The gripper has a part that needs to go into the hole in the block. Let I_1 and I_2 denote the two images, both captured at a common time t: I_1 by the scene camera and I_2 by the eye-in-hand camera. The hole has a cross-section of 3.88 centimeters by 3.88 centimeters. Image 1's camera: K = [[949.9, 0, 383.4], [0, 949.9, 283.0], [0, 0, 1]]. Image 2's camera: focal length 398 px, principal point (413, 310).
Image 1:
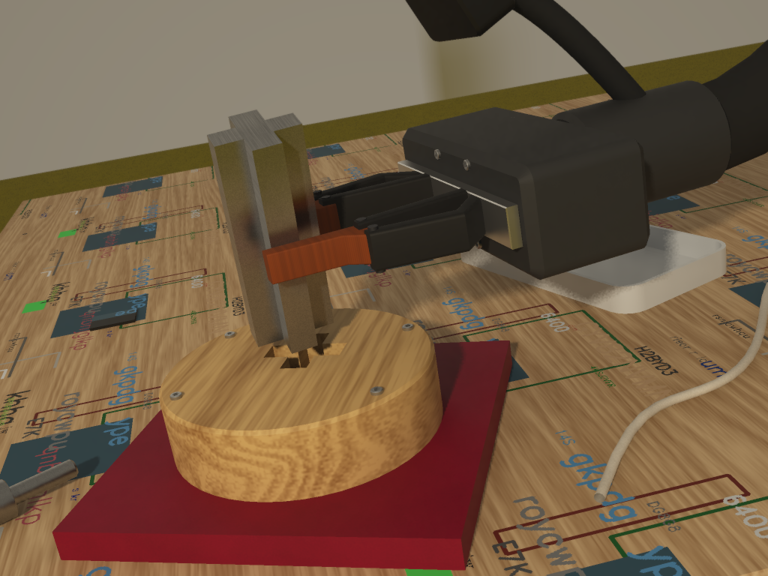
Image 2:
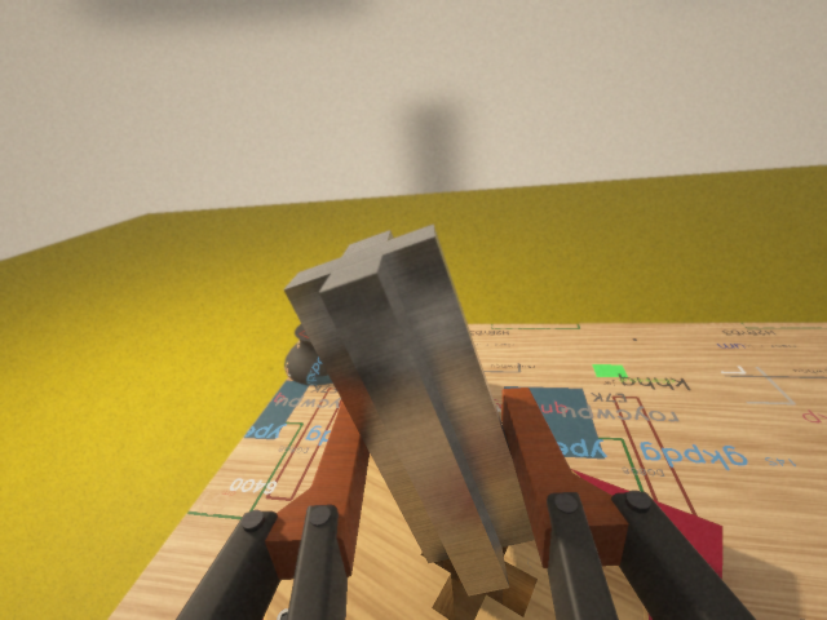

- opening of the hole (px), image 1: (305, 350)
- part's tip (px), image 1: (292, 327)
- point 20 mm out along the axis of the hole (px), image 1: (298, 312)
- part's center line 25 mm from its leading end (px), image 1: (284, 285)
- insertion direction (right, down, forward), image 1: [0.14, 0.93, 0.34]
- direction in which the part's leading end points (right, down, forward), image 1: [0.10, 0.82, 0.57]
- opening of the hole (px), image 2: (476, 566)
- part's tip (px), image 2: (480, 533)
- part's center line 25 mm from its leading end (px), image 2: (458, 483)
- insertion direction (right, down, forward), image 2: [0.10, 0.89, 0.44]
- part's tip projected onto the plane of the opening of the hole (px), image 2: (481, 555)
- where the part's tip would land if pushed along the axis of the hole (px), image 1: (296, 350)
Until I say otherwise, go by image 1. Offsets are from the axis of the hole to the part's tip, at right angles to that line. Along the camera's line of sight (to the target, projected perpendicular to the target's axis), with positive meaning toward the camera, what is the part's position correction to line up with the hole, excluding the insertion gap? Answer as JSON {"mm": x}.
{"mm": 1.3}
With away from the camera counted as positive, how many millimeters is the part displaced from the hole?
1.3 mm
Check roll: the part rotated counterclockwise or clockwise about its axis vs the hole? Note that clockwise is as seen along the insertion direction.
counterclockwise
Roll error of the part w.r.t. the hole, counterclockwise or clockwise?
counterclockwise
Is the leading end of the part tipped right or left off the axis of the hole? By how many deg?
0.2° left
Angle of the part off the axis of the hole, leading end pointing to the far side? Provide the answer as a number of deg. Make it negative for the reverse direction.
+14.5
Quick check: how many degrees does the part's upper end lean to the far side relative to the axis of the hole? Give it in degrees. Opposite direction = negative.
-14.5
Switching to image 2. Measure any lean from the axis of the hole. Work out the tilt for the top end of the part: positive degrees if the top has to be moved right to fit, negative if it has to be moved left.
+14.4°
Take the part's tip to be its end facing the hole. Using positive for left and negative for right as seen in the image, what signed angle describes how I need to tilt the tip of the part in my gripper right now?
14.4°
